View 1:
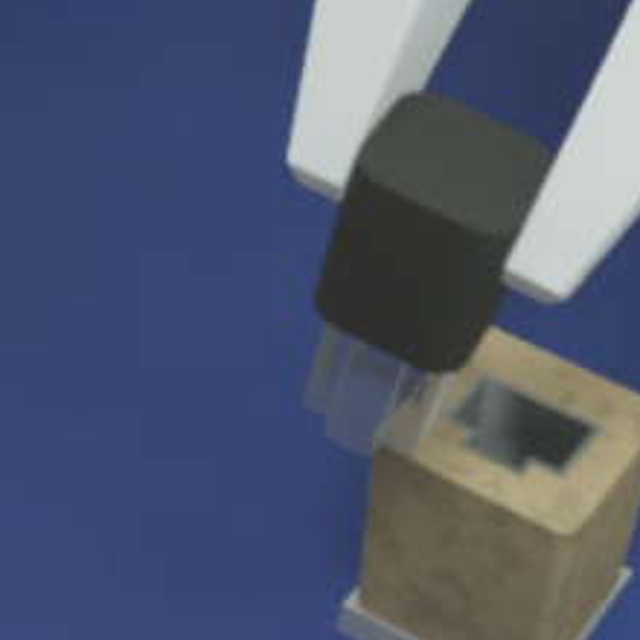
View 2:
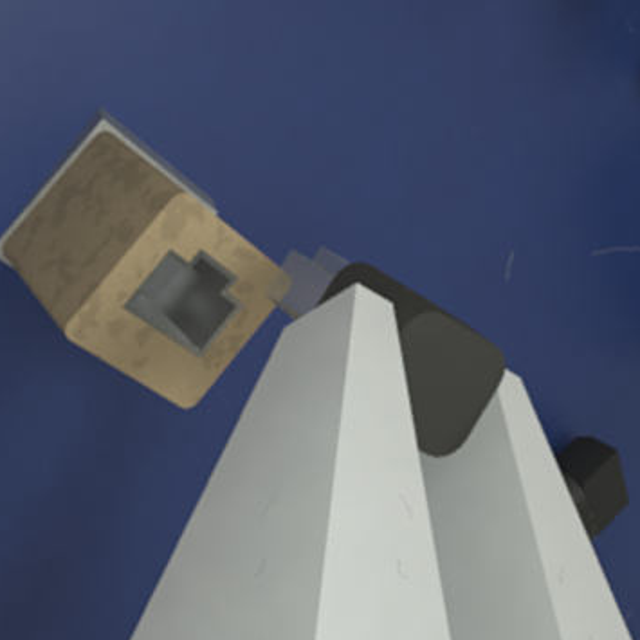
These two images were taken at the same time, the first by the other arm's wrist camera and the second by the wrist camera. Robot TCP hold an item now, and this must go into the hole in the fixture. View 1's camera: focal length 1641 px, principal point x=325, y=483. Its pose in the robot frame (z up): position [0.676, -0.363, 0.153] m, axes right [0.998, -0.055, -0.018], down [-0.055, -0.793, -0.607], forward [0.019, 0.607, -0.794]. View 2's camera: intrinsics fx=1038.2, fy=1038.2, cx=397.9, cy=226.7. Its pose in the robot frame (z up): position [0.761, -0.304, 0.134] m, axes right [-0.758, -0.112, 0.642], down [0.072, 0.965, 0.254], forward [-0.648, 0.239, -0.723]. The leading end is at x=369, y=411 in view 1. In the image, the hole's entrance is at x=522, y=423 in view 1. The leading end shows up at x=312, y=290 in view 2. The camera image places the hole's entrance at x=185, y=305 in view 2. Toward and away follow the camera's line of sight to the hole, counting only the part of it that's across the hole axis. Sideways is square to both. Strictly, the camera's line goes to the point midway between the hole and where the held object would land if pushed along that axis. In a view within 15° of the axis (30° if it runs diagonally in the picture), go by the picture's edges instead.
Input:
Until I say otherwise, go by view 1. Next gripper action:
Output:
Tilt the item's tail end 9° to the left and 5° further from the camera, pivoting on its leading end. Turn it 8° clockwise, as seen from its tail end. Shift the item 15 mm to the right and 5 mm further from the camera. Then guide it straight in.
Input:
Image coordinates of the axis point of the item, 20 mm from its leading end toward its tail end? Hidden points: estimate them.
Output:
x=420, y=265
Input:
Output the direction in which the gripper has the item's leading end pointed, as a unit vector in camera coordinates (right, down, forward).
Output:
[-0.20, 0.60, 0.78]
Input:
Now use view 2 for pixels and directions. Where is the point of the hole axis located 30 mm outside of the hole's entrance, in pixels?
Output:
x=308, y=426
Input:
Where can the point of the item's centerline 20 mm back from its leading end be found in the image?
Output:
x=382, y=344
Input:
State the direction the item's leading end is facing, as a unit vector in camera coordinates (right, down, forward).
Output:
[-0.46, -0.25, 0.85]
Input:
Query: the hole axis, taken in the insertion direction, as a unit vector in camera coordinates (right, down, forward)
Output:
[-0.57, -0.35, 0.74]
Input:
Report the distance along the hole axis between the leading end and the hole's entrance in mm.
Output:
4 mm
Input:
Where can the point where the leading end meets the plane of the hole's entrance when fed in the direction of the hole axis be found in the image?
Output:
x=297, y=278
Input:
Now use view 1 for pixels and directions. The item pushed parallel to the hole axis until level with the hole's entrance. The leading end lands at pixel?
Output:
x=366, y=439
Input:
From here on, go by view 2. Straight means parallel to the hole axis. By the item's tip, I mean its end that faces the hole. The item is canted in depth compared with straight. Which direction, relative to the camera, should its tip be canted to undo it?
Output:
Toward the camera
